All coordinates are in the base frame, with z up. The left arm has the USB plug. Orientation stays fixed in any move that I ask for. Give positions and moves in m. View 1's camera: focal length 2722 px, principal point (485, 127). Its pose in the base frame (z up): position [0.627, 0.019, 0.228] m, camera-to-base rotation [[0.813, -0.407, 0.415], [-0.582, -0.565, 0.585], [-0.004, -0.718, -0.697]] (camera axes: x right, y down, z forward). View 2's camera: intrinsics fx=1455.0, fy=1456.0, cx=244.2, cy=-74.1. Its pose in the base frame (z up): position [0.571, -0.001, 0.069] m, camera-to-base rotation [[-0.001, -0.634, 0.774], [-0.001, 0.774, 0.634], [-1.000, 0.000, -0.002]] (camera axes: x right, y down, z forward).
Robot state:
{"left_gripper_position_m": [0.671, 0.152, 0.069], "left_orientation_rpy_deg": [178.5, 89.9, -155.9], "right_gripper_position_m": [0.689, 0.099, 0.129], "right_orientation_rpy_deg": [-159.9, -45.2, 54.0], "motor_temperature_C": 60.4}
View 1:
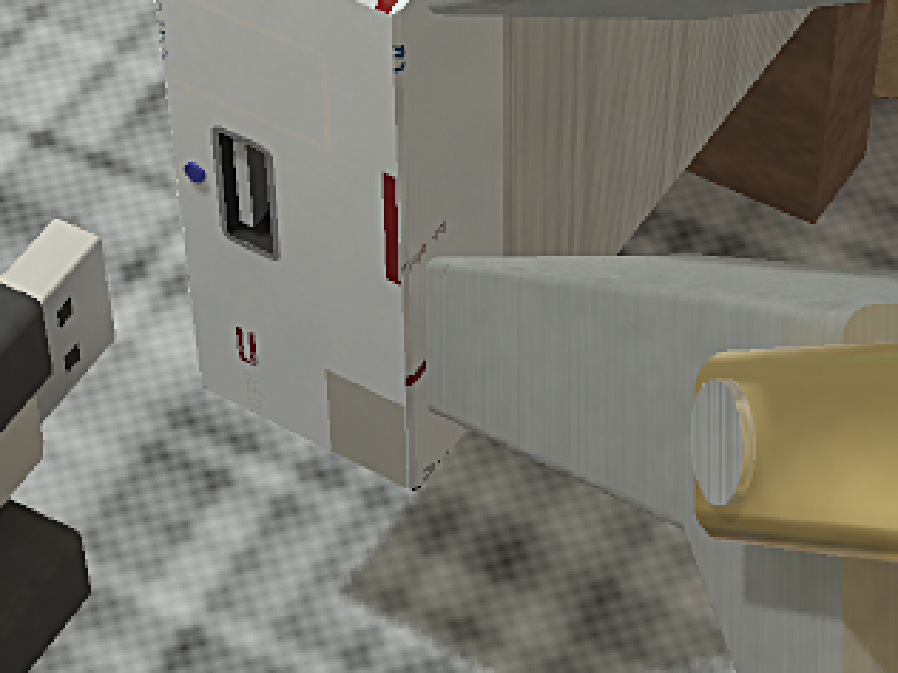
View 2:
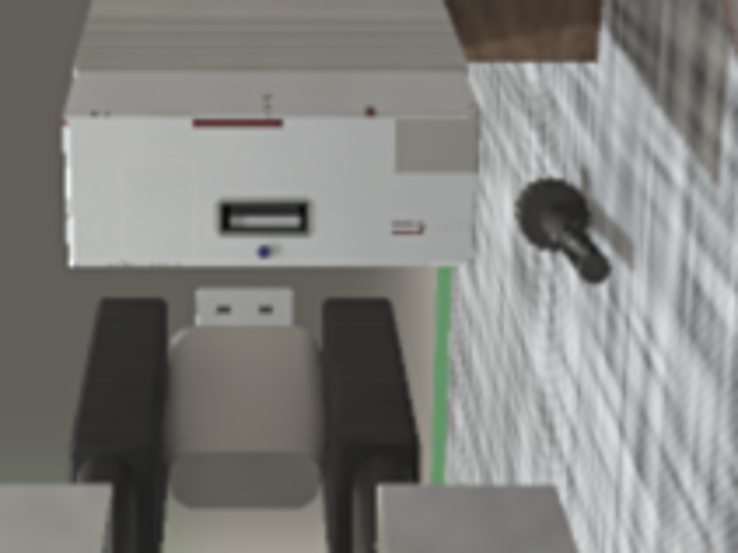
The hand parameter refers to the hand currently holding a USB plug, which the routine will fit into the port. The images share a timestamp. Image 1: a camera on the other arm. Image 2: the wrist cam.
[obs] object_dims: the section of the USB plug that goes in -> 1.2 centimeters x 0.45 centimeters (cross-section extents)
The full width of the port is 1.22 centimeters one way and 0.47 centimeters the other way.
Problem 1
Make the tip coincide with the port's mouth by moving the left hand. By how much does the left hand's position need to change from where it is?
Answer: [0.016, 0.003, -0.003]

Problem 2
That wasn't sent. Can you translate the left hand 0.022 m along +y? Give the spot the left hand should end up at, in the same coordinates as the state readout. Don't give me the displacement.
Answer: [0.671, 0.174, 0.069]
